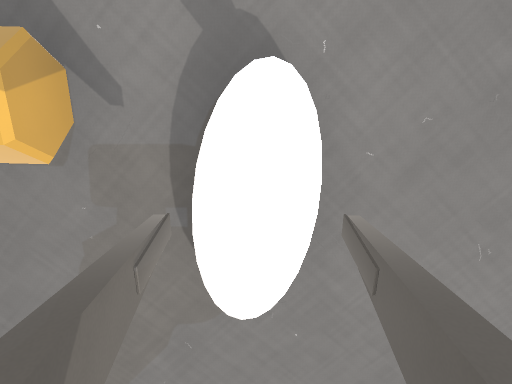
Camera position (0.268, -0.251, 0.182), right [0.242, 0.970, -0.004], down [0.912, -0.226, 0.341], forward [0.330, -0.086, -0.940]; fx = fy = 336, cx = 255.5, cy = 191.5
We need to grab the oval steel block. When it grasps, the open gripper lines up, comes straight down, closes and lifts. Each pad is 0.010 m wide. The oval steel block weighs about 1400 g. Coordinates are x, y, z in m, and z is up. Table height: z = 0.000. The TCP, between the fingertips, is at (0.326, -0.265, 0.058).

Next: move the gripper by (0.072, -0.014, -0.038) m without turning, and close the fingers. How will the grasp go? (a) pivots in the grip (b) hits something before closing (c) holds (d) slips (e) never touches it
d

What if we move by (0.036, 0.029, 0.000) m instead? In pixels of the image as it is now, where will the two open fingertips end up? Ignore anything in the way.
(261, 281) and (422, 282)

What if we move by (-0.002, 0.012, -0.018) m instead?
(203, 197) and (357, 198)
